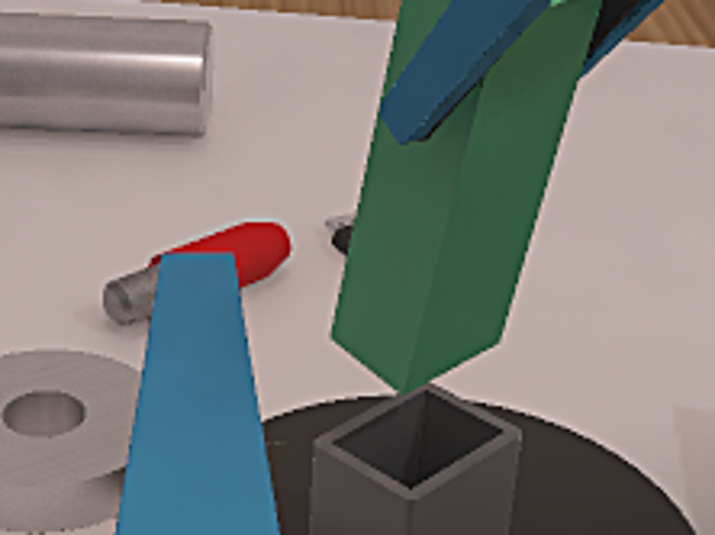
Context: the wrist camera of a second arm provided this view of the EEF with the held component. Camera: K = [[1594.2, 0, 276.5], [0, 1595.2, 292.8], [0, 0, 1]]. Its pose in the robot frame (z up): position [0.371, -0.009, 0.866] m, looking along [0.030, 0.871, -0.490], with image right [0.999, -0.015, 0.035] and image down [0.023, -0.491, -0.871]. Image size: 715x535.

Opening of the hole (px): (418, 437)
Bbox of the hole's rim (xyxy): [330, 389, 505, 489]
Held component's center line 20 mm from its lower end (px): (444, 228)
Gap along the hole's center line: 16.5 mm
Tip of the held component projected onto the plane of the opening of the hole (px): (406, 436)
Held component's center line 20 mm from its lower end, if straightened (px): (426, 215)
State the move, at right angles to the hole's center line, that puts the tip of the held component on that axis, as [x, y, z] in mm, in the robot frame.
[1.8, -0.1, 0.0]
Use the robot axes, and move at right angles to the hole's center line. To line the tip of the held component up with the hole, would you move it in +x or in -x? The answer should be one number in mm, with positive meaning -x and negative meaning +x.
-1.8
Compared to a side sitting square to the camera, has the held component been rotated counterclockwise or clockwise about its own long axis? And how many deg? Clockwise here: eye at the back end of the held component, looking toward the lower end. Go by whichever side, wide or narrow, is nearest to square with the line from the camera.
Clockwise, 34.5°
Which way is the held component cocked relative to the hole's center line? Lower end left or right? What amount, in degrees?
Left, 7.3°
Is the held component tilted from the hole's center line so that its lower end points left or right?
Left
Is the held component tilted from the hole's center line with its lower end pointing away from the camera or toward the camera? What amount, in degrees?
Away, 8.1°
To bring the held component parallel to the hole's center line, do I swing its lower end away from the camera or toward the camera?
Toward
